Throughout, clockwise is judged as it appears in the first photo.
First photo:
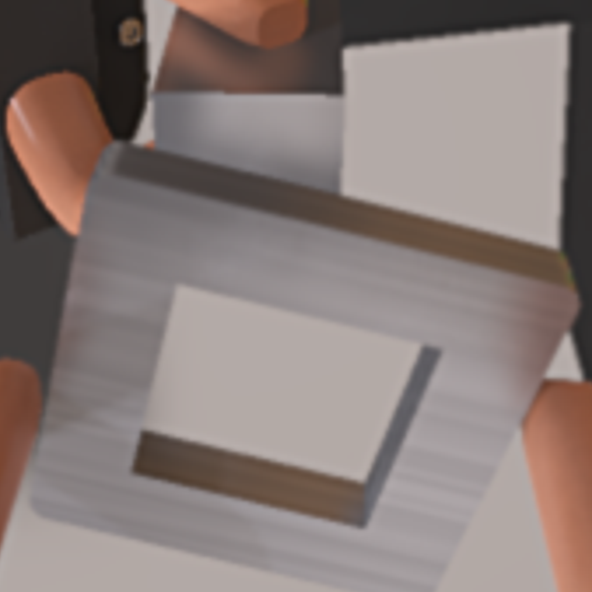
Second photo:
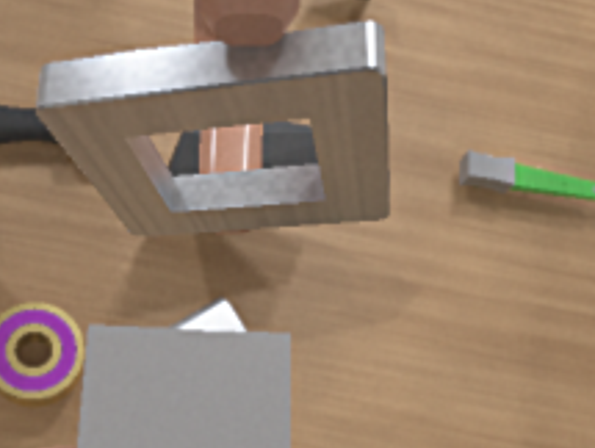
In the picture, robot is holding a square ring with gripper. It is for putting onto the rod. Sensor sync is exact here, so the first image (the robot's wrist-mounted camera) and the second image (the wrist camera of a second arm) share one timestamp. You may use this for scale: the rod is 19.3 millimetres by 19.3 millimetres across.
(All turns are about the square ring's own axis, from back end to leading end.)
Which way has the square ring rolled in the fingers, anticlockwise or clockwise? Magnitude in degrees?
clockwise, 14°
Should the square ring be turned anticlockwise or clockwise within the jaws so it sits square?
anticlockwise
